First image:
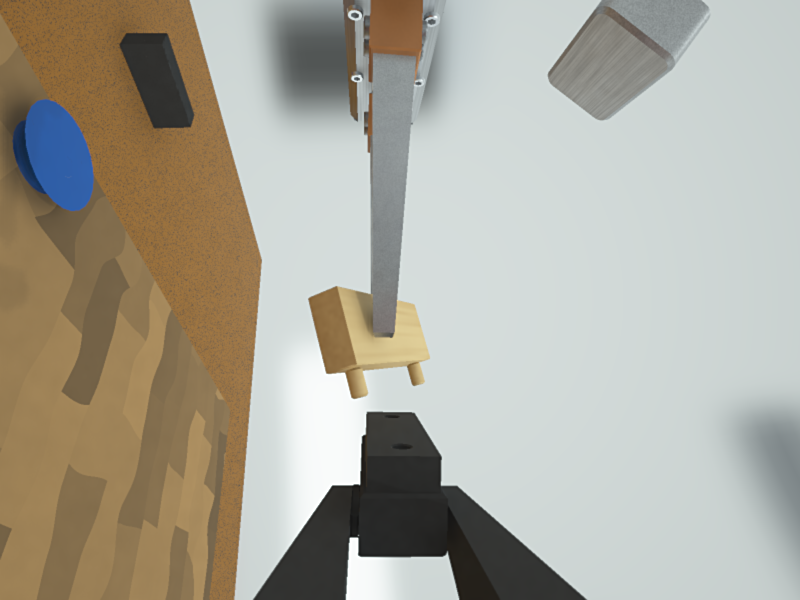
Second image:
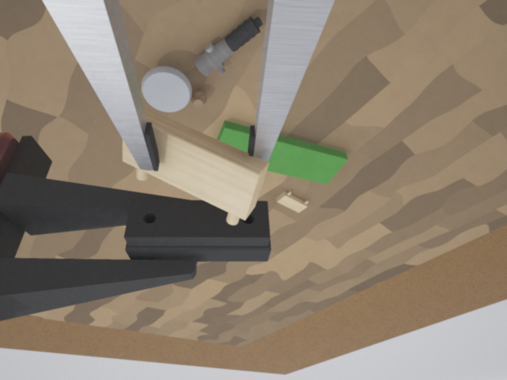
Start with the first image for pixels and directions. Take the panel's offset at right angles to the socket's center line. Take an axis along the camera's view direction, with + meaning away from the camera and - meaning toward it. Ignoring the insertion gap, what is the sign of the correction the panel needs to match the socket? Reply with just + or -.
+

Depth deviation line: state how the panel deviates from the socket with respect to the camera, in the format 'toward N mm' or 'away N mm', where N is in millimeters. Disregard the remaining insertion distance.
toward 5.0 mm

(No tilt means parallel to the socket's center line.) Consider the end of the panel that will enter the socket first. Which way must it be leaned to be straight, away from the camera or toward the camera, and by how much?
Away from the camera, 9°

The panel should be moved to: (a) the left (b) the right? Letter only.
b

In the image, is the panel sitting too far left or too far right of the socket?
Left

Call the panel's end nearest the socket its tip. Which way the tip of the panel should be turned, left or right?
It should be turned to the left.

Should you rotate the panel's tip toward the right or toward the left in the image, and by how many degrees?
Toward the left, 17°
